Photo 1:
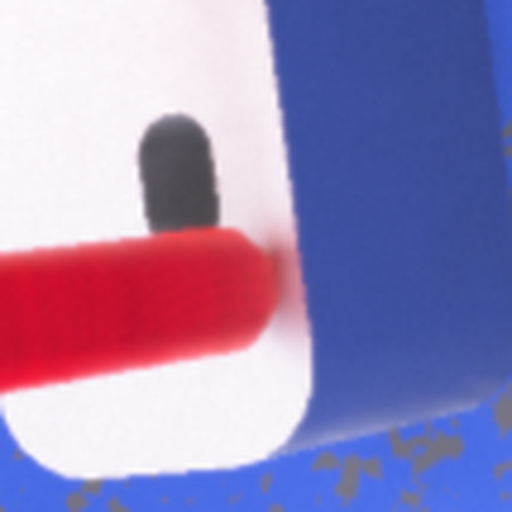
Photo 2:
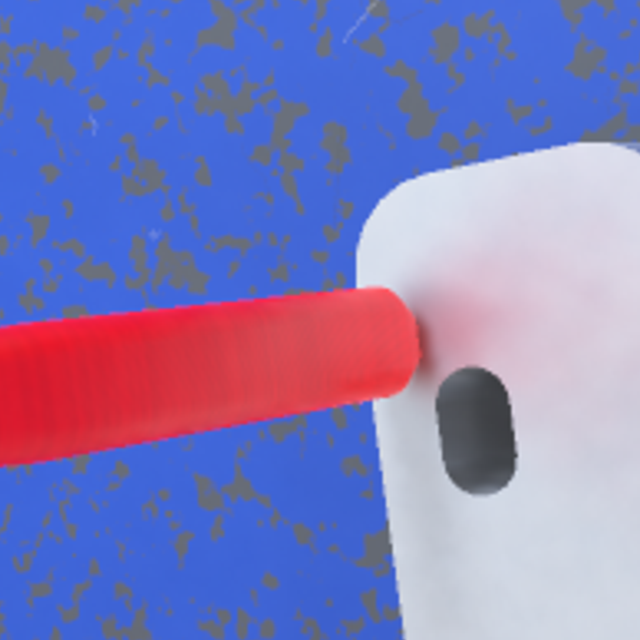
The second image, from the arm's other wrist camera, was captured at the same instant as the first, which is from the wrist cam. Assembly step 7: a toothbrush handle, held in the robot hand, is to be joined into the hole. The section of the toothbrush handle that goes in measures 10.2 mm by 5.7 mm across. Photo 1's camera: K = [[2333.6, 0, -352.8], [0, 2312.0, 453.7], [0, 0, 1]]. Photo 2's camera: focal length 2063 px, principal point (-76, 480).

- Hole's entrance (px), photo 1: (178, 184)
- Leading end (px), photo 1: (256, 286)
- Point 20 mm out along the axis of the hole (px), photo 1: (31, 196)
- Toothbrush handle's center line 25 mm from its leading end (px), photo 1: (72, 312)
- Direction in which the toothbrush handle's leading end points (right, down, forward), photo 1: [0.72, -0.13, 0.68]
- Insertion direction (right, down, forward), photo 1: [0.72, -0.13, 0.68]
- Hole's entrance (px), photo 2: (476, 431)
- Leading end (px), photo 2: (401, 338)
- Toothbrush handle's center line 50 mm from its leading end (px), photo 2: (83, 385)
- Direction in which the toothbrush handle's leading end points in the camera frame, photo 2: [0.65, -0.12, 0.75]
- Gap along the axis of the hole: 0 mm
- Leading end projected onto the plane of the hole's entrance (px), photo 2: (402, 338)
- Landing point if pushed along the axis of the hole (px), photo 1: (258, 285)

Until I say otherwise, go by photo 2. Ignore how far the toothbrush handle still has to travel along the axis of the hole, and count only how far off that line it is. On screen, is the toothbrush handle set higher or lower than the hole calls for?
higher

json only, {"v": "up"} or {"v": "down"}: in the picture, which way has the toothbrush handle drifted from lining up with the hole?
{"v": "up"}

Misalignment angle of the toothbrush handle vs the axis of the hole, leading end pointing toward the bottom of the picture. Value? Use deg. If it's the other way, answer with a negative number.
0.0

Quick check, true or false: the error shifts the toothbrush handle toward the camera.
False
